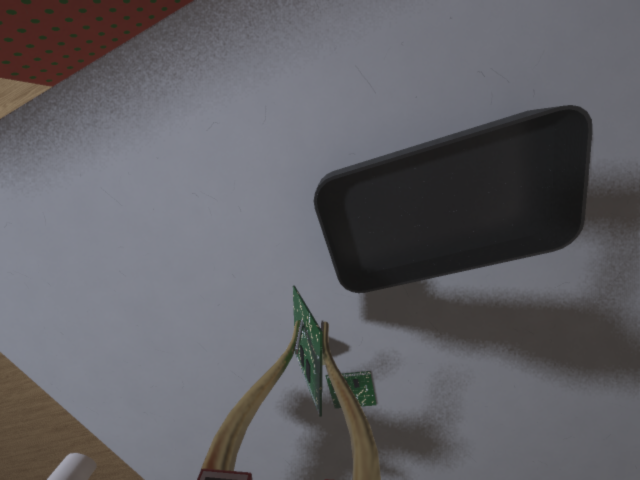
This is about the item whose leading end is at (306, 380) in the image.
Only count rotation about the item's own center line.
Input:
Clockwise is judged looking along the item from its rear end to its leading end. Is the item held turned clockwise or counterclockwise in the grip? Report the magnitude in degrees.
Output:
Counterclockwise, 25°

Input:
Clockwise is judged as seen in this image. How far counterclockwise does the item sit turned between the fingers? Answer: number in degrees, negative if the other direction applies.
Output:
25
